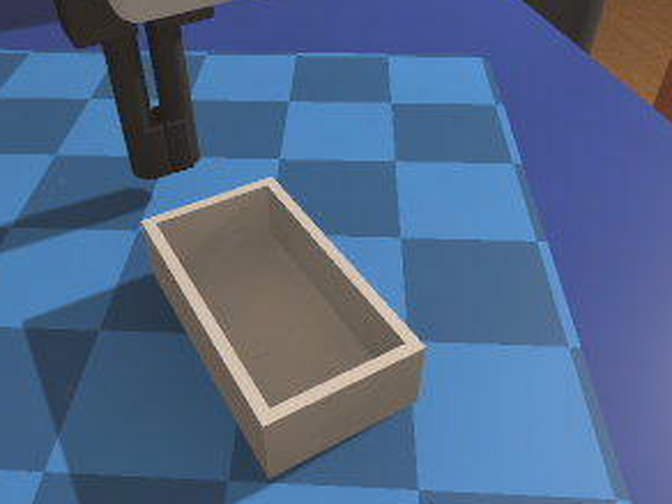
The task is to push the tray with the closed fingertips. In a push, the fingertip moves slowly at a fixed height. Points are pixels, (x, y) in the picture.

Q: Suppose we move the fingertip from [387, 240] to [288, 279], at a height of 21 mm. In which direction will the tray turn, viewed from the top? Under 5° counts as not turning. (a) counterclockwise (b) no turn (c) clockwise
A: b
